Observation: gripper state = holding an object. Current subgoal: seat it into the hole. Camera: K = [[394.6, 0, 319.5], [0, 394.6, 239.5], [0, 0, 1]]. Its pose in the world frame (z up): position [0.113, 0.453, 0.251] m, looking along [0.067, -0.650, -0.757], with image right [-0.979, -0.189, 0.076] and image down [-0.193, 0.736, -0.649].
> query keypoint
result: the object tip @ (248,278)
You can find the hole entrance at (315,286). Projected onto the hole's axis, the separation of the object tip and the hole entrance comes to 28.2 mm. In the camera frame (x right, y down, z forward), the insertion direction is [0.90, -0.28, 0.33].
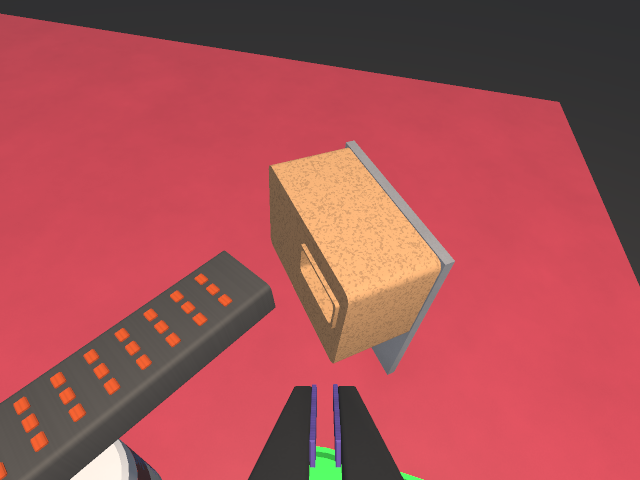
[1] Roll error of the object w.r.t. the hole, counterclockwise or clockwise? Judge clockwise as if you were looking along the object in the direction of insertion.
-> Counterclockwise
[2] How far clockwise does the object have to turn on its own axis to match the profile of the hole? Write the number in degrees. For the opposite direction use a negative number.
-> 8.7
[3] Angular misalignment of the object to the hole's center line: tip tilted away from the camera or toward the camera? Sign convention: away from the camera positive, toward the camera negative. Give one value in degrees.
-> 10.2
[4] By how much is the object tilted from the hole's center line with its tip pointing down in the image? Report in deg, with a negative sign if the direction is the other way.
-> -19.0
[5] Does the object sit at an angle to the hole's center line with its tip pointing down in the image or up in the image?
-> Up
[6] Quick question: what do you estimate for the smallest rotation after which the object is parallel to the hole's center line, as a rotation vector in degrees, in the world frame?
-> [1, -2, -21]
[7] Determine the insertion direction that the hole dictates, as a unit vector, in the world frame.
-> [-0.81, -0.59, 0.00]
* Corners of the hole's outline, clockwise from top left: (301,247), (333,305), (329,325), (300,269)
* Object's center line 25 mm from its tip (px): (202,313)
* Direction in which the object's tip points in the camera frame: [0.69, -0.54, 0.49]
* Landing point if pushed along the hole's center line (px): (306,260)
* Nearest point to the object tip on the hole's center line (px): (257,306)
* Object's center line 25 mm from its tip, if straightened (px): (192,296)
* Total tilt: 21.5°
